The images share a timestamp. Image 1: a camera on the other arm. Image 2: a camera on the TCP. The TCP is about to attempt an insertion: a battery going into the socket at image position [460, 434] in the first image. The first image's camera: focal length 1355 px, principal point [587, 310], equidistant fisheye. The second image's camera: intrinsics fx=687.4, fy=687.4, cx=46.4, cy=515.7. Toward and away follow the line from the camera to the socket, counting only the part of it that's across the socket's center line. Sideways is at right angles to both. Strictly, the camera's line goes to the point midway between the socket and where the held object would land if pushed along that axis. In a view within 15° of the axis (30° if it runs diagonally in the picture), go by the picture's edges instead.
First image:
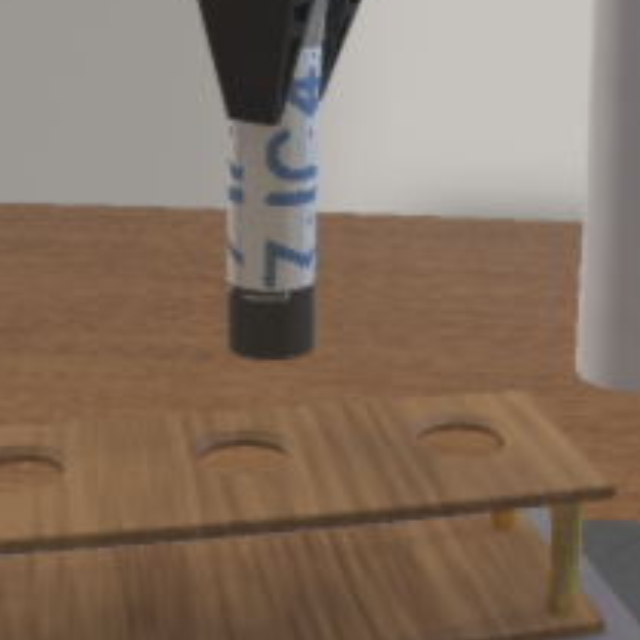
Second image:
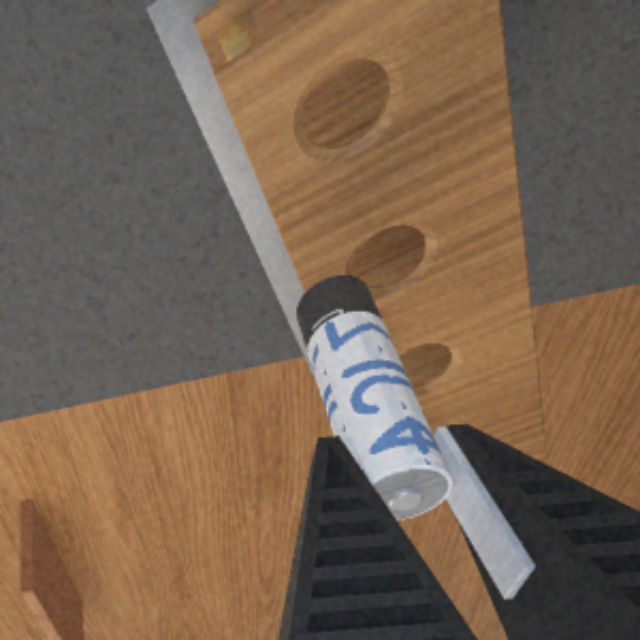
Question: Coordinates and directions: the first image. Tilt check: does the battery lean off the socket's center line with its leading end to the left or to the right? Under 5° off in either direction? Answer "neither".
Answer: neither
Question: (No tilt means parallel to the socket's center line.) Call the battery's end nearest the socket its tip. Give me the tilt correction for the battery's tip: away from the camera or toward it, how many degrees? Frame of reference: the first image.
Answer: Away from the camera, 2°
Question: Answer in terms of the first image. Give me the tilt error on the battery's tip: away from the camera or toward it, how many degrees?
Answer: Toward the camera, 2°
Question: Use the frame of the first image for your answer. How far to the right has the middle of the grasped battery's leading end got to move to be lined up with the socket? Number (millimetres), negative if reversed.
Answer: 31.8
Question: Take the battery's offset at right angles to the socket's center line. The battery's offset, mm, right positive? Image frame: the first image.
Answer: -31.8 mm
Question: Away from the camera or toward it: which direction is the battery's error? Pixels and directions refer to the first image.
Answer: Away from the camera.
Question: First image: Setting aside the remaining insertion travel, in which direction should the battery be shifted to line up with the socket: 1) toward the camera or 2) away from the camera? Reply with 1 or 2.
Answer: 1
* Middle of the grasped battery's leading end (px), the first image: [270, 348]
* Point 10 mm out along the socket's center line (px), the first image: [462, 377]
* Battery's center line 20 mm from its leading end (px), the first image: [271, 230]
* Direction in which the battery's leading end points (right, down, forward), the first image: [-0.07, 0.96, 0.27]
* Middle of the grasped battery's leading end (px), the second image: [332, 304]
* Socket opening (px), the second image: [347, 109]
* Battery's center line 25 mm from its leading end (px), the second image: [363, 388]
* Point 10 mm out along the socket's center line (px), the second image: [363, 135]
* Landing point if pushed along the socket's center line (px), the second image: [317, 269]
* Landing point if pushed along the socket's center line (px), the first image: [272, 416]
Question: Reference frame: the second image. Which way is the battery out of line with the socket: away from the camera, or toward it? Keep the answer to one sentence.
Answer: It is out of line away from the camera.
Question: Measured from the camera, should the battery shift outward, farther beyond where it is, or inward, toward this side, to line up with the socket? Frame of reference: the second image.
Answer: Inward
